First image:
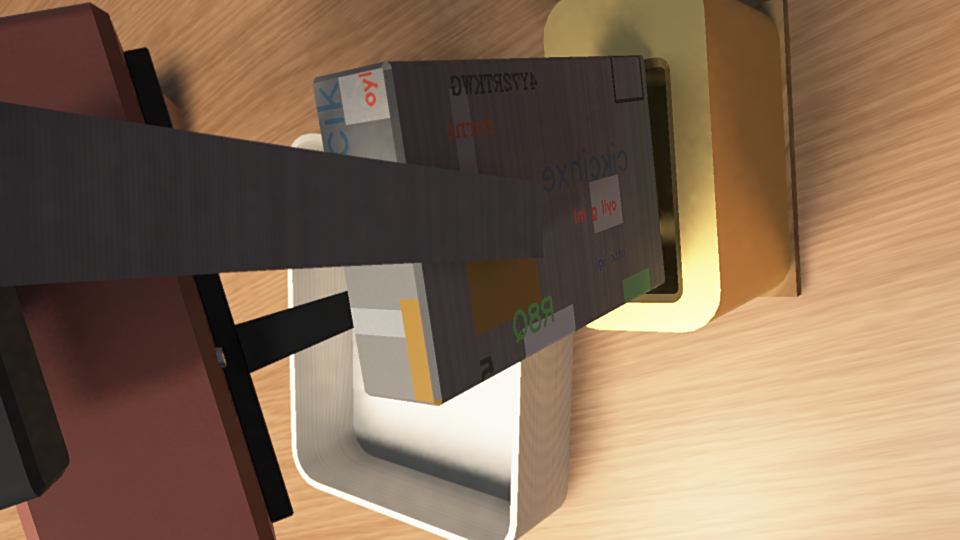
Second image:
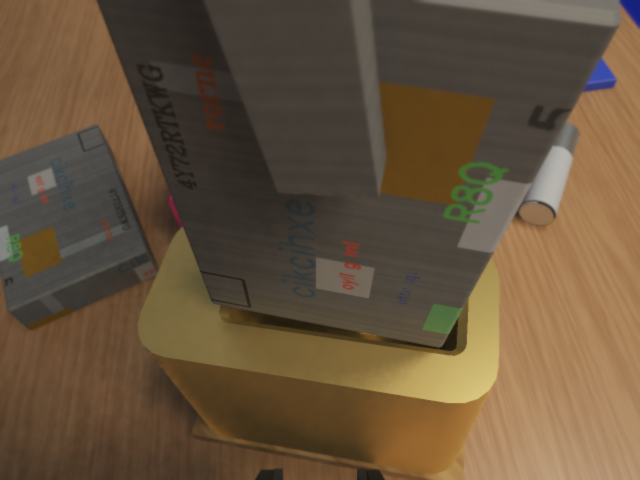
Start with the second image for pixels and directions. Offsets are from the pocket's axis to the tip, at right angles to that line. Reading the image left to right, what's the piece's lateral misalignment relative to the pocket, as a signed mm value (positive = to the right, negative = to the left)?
-2.9 mm
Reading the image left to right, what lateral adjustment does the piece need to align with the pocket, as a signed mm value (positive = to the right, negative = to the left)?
+2.9 mm
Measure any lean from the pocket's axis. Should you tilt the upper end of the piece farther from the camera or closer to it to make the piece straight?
farther
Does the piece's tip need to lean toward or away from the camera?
It needs to lean toward the camera.
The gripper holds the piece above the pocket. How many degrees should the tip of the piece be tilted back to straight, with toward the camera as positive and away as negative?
+4°
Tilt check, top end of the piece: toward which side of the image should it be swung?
Left
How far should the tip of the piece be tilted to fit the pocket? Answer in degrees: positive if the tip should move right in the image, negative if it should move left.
+5°
